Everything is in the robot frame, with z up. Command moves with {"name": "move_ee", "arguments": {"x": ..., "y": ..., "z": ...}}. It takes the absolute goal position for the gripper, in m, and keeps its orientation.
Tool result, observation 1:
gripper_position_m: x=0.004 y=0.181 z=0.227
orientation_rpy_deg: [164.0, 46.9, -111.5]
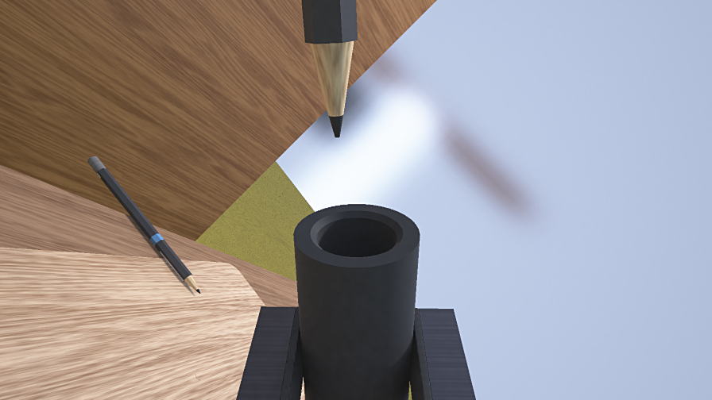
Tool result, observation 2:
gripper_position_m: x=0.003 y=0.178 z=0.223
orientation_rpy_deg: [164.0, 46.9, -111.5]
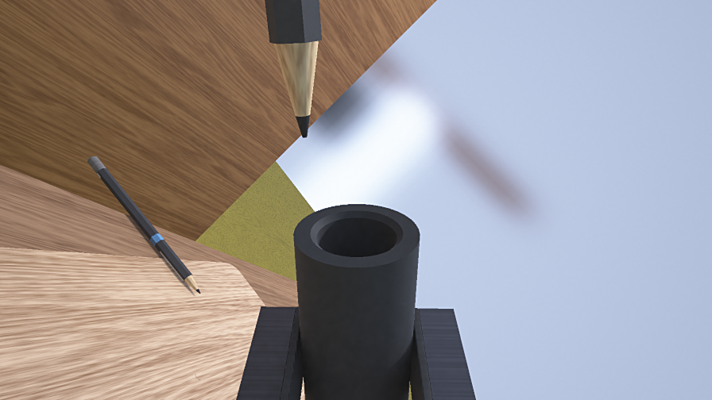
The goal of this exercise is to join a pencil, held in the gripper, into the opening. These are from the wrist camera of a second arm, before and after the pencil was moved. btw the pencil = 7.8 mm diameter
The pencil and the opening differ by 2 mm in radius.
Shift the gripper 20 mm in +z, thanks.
{"name": "move_ee", "arguments": {"x": 0.003, "y": 0.178, "z": 0.243}}
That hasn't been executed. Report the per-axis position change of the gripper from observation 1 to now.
x=-0.001 y=-0.003 z=-0.004
